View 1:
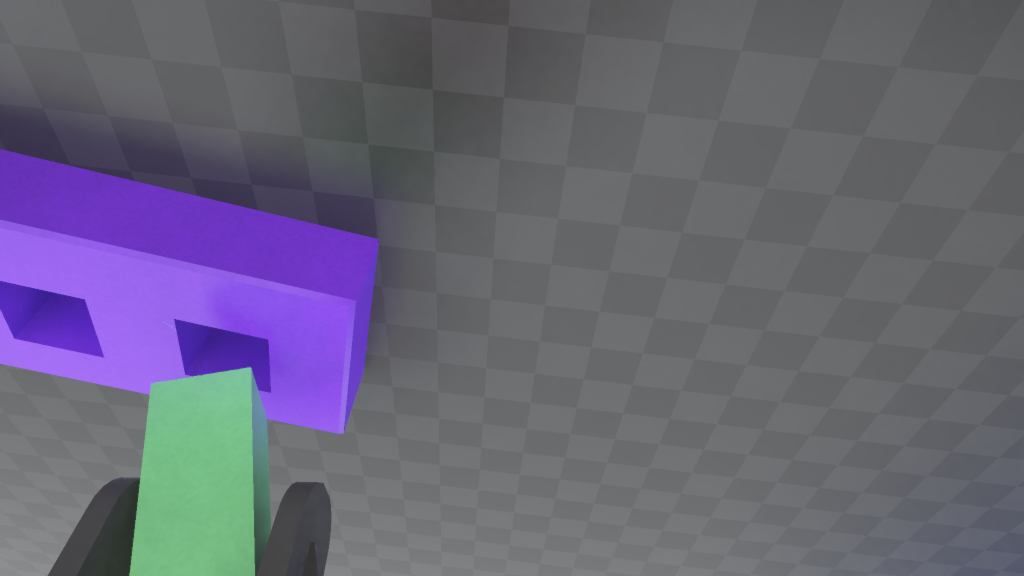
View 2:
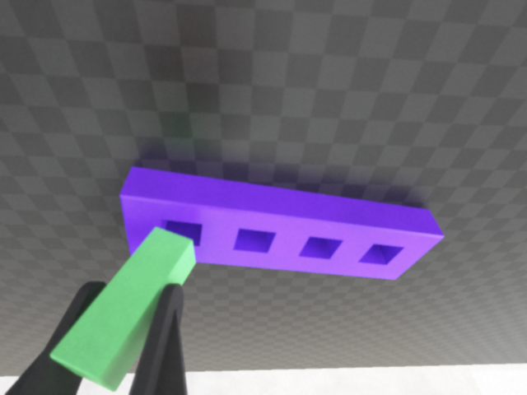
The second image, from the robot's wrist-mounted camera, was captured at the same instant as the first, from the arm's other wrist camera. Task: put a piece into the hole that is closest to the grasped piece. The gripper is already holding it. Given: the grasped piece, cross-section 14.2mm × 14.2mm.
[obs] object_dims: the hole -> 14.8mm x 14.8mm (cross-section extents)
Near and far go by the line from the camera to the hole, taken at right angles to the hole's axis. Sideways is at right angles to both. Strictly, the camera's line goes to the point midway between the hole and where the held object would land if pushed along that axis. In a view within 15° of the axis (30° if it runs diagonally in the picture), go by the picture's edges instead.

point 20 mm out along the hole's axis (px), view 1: [167, 464]
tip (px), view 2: [177, 244]
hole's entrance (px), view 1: [225, 357]
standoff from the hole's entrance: 6.7 mm
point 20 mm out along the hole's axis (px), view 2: [171, 282]
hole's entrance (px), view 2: [181, 233]
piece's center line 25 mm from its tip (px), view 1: [208, 549]
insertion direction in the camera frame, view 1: [0.09, -0.69, 0.72]

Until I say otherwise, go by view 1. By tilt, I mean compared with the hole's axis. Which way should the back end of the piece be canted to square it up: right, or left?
It should be canted left.

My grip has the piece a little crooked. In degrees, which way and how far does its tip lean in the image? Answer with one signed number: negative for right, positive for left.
20°
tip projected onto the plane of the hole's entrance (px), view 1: [229, 367]

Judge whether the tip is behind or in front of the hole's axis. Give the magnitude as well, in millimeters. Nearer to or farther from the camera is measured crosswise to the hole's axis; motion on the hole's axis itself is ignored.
behind, 2.1 mm

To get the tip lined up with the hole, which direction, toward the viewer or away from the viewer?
toward
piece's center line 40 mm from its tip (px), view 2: [94, 360]

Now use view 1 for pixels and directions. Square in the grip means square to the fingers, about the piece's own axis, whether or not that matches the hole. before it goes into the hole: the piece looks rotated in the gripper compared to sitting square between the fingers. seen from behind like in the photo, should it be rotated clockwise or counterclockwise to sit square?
counterclockwise

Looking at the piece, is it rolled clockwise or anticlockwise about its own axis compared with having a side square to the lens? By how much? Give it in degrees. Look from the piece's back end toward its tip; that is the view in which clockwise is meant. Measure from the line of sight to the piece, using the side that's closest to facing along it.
anticlockwise, 13°
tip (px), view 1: [212, 399]
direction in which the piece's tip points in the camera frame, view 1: [-0.28, -0.69, 0.66]
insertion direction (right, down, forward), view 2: [-0.04, -0.72, 0.69]

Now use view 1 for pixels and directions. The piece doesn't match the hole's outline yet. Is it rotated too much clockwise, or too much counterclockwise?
It's rotated too much counterclockwise.

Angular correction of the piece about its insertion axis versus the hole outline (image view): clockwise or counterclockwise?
clockwise
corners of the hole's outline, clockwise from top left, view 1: [173, 318], [268, 339], [271, 393], [185, 374]
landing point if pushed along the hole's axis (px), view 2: [180, 229]
